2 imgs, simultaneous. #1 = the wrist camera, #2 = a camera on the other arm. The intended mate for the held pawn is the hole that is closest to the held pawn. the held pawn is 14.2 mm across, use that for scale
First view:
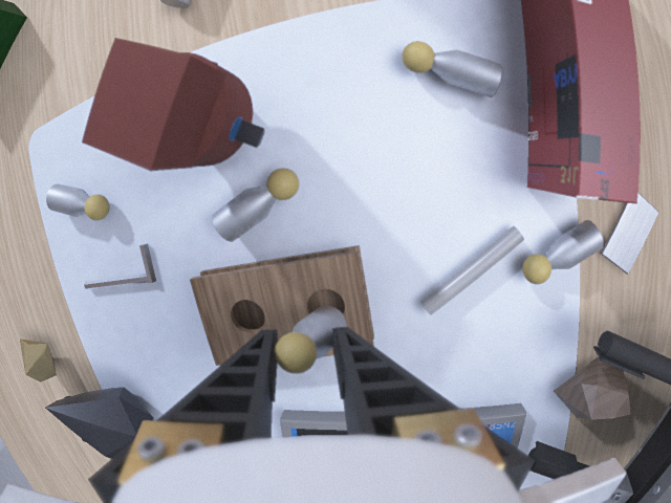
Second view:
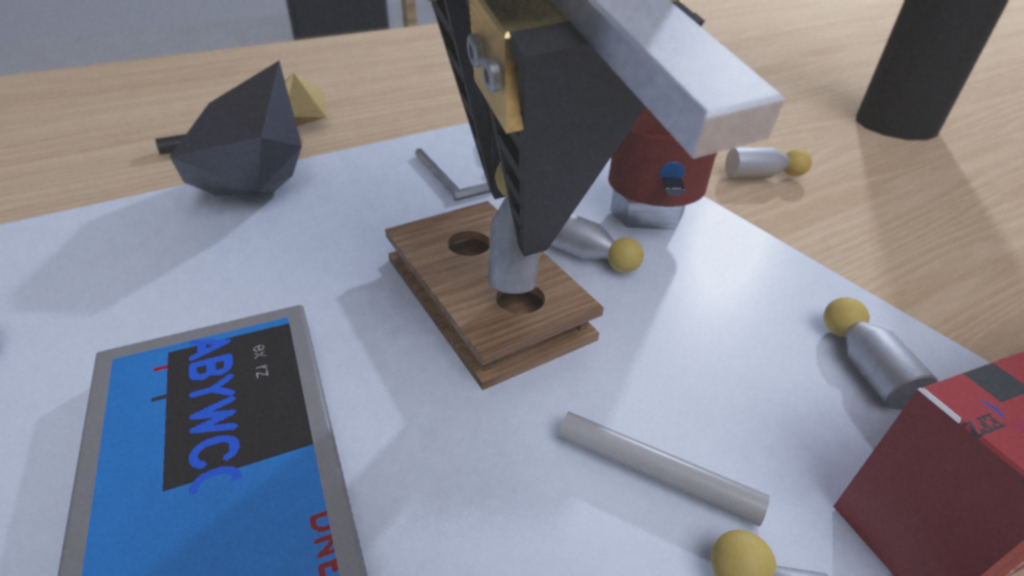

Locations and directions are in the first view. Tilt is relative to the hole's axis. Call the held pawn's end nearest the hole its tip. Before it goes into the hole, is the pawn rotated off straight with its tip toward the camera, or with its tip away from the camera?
It's rotated with its tip away from the camera.
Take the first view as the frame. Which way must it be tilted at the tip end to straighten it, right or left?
left
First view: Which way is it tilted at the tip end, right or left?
right
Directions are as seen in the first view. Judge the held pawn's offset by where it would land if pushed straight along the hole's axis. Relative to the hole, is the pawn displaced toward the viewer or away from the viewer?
Away from the viewer
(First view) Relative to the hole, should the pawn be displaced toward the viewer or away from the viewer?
Toward the viewer
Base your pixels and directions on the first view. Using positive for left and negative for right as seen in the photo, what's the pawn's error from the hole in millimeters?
-3 mm
